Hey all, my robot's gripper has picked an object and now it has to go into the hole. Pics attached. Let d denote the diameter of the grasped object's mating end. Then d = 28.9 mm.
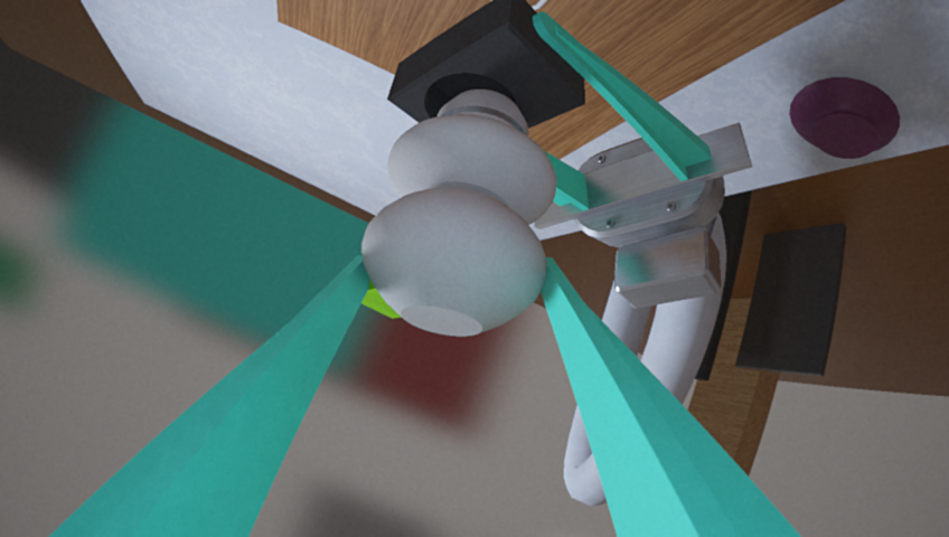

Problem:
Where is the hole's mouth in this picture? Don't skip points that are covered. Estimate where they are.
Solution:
[470, 107]
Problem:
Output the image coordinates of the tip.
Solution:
[485, 115]
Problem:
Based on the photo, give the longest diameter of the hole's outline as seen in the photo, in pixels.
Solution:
94 px
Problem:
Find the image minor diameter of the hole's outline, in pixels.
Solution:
63 px
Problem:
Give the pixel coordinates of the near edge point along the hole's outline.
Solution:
[475, 73]
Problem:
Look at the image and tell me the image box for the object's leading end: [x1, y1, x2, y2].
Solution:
[449, 89, 521, 139]
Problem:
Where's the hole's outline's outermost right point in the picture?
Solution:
[516, 115]
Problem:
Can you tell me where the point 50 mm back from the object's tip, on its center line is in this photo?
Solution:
[455, 253]
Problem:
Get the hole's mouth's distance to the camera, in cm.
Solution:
15.6 cm
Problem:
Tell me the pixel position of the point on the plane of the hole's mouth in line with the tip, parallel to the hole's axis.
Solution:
[485, 110]
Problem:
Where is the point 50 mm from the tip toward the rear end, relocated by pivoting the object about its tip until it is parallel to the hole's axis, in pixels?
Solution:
[464, 255]
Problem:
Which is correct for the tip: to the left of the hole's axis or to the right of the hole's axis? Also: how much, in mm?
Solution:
right, 5.1 mm
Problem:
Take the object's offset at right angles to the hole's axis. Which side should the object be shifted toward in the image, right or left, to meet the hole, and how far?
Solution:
Left, 5.1 mm
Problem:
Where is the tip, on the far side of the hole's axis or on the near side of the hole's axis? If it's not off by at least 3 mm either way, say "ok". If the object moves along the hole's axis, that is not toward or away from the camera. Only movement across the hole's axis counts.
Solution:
ok
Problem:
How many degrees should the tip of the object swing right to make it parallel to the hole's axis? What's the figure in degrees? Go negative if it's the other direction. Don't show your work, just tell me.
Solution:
-3
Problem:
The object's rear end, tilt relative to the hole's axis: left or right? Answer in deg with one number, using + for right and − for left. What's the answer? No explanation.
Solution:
-3
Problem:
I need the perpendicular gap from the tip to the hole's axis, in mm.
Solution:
5.1 mm
